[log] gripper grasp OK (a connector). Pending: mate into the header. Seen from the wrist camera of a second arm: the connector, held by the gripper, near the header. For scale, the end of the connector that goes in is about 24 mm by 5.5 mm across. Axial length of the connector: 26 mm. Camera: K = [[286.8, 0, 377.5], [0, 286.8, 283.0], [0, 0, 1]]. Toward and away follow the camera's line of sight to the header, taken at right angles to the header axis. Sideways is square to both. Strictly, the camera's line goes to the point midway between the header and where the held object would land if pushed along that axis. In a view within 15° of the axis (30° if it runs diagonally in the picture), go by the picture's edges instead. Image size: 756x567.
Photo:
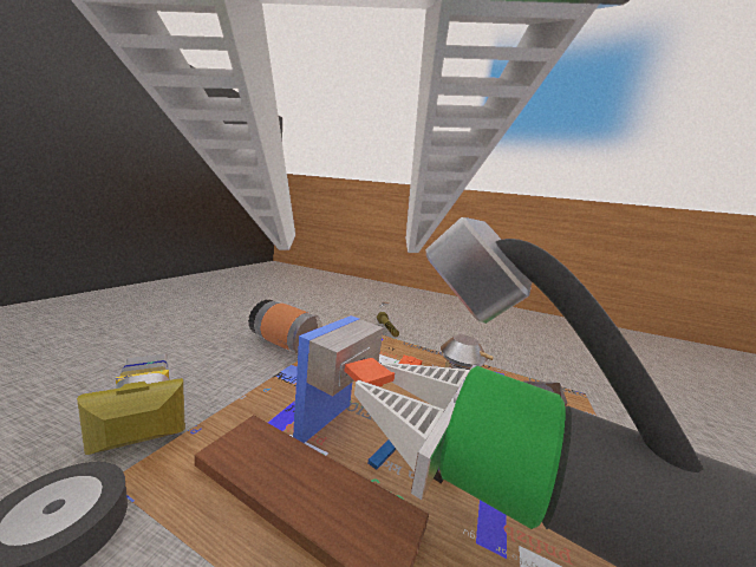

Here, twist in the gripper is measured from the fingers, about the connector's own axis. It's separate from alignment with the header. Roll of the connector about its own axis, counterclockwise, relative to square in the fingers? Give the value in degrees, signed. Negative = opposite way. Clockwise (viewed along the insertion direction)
0

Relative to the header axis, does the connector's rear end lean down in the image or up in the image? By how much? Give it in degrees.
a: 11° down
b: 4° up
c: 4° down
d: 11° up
a

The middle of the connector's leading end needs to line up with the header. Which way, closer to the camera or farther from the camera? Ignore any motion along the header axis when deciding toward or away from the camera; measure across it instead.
Farther

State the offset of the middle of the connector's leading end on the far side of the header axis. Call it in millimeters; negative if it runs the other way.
-7.4

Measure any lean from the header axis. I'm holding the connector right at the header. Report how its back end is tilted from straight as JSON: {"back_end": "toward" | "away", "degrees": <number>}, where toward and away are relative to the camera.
{"back_end": "toward", "degrees": 19}

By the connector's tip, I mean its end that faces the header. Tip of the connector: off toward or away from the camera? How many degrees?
Away, 19°

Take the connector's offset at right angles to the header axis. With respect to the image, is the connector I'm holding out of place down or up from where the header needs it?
up

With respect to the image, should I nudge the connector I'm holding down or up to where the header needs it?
down
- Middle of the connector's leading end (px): (358, 364)
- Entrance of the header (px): (355, 365)
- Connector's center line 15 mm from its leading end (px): (370, 374)
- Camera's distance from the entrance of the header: 22.8 cm
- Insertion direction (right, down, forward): [-0.85, -0.22, 0.48]
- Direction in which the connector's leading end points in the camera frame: [-0.60, -0.25, 0.76]
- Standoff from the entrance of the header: 5.4 mm
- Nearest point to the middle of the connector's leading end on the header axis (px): (361, 368)
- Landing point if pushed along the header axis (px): (352, 361)
